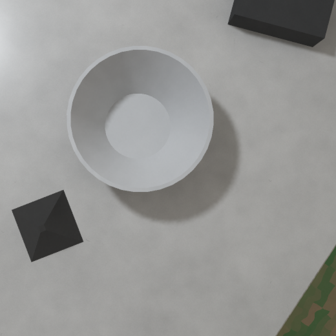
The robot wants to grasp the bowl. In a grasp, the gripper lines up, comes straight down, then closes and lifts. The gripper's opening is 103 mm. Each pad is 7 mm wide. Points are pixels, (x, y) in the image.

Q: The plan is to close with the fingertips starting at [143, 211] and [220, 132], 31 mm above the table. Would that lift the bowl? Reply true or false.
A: false
